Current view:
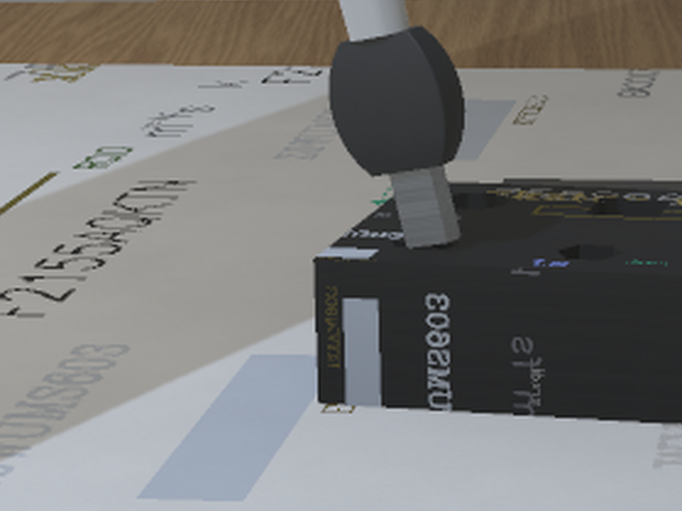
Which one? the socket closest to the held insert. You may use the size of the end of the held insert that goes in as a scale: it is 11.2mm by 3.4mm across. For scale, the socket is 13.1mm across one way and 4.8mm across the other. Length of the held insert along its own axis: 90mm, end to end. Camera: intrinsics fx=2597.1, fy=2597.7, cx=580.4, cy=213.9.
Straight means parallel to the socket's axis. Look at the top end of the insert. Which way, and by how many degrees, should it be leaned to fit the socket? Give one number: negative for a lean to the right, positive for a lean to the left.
-12°

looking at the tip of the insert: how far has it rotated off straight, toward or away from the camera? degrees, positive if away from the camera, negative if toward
-4°

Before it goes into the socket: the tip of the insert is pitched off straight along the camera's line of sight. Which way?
Toward the lens

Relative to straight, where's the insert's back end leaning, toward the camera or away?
It's leaning away from the camera.

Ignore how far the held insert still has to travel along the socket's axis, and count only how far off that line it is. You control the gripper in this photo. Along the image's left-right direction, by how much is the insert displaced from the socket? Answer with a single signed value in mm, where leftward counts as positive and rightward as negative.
-1.6 mm

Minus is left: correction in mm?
-1.6 mm

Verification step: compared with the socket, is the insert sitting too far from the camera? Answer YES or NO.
NO
